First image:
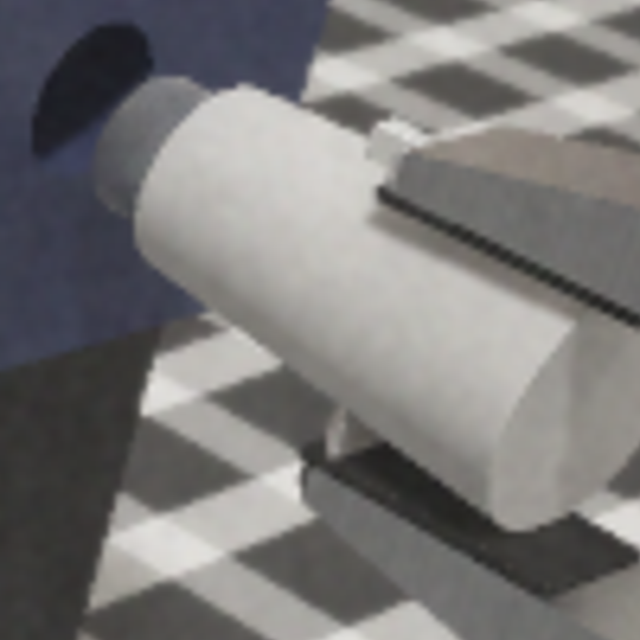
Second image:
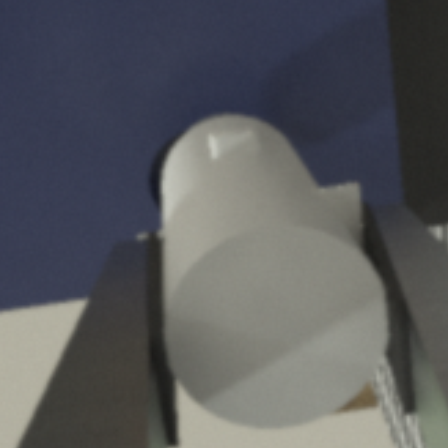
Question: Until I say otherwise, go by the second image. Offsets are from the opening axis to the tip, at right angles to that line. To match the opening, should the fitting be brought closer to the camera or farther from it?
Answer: Farther

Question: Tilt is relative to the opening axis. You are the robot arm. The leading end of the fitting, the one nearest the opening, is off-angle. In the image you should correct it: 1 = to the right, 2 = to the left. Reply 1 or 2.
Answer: 1

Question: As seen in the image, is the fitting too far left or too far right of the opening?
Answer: Too far right

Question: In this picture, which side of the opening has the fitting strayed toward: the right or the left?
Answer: It has strayed toward the right.
